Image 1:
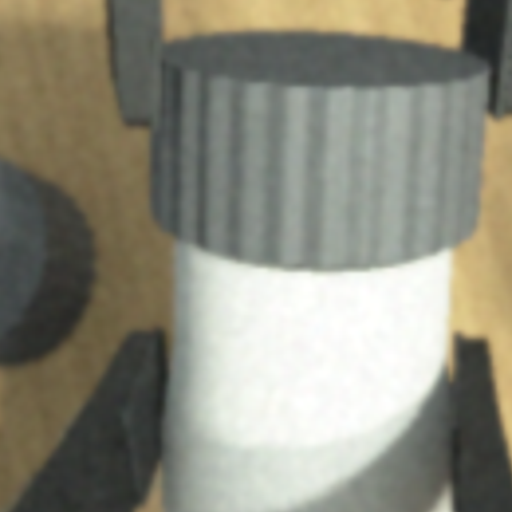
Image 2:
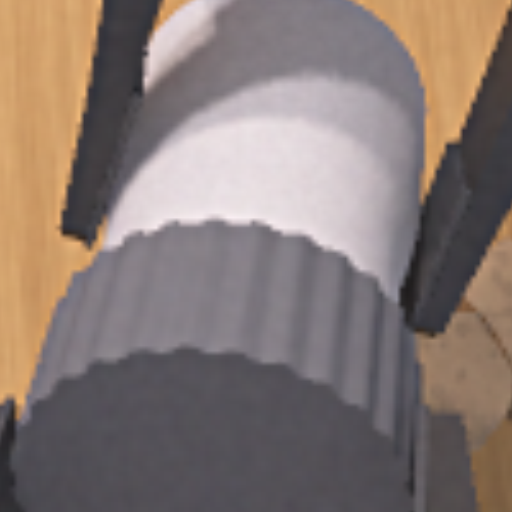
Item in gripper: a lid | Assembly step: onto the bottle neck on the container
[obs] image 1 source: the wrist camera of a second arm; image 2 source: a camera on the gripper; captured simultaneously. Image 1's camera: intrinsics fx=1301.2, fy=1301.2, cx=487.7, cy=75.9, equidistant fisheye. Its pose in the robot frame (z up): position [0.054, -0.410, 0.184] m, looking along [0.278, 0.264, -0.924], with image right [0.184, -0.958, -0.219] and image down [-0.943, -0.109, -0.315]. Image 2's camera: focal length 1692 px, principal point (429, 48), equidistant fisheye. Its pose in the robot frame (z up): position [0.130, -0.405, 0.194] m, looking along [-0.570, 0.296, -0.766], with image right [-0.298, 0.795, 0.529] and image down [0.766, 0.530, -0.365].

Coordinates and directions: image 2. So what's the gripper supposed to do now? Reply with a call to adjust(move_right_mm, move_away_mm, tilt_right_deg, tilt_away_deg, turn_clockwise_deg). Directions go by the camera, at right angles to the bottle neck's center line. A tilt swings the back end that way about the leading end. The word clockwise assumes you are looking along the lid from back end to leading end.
adjust(0.0, 0.0, 0, 0, 0)
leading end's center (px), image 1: (314, 213)
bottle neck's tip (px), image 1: (313, 229)
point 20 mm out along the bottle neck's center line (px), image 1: (321, 31)
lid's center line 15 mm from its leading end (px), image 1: (320, 66)
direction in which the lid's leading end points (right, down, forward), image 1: [-0.07, 0.98, 0.17]
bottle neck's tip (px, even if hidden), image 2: (236, 356)
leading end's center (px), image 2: (233, 369)
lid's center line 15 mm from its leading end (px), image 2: (212, 491)
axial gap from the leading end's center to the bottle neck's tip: 1.6 mm
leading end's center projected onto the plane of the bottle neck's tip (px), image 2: (236, 356)
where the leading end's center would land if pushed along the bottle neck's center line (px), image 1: (313, 229)
